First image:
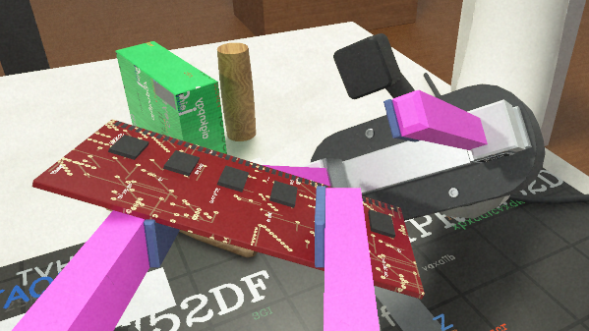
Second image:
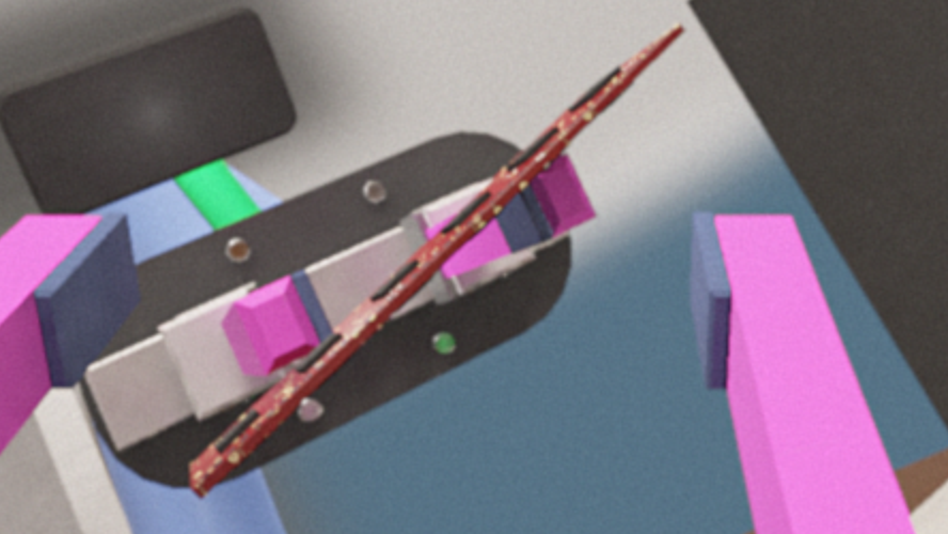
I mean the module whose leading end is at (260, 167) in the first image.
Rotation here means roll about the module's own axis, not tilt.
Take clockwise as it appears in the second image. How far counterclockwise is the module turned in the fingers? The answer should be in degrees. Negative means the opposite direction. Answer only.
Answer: 19

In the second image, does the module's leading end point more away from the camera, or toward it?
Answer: Toward

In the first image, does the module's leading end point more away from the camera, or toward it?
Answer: Away

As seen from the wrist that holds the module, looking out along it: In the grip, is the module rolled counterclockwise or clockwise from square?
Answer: Clockwise
